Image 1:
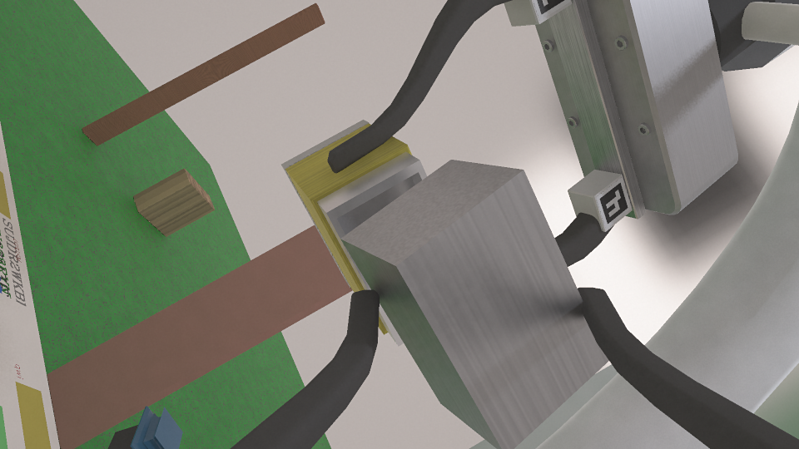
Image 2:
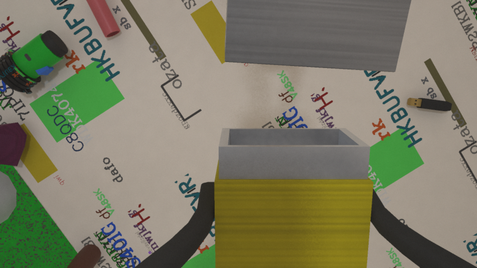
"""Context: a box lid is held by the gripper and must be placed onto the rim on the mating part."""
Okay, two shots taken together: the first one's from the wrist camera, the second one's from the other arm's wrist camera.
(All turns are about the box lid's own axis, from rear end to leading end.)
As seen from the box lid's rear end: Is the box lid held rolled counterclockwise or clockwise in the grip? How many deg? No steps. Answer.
Counterclockwise, 30 deg
